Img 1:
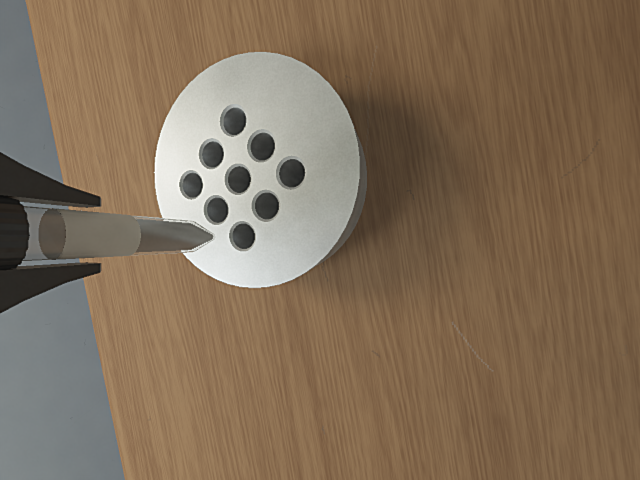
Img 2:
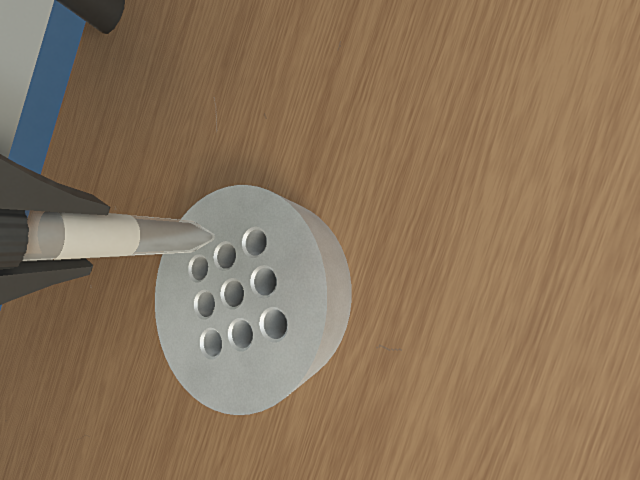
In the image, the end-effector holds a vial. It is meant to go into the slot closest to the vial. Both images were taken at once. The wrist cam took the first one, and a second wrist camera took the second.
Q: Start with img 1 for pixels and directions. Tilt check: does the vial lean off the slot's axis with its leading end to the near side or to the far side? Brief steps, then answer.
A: If it were straight, the vial would be seen about 39° from end-on
It's seen about 45° from end-on
Its rear end leans 45 - 39 = 6° to the far side, so its leading end points to the near side
So: Near side

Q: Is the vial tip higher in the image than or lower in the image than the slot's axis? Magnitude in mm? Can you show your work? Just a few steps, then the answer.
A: Leading end at (212,236), slot at (242,236)
Gap along the axis ≈ 21.1 mm
Pushed straight in, it lands at (245,233)
Its miss has a component of 2.3 px toward the top of the picture
Scale that way ≈ 2.26 px/mm
Offset = 2.3 / 2.26 = 1.0 mm
So: Higher, 1.0 mm
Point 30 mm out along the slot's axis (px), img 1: (190,242)
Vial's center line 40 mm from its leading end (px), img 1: (70,234)
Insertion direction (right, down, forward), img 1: [0.27, -0.08, 0.96]
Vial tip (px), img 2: (212,236)
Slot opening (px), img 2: (254,242)
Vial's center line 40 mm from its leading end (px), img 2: (69,234)
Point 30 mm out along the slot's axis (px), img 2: (194,232)
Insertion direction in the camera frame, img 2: [0.42, 0.11, 0.90]
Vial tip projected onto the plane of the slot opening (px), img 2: (250,243)
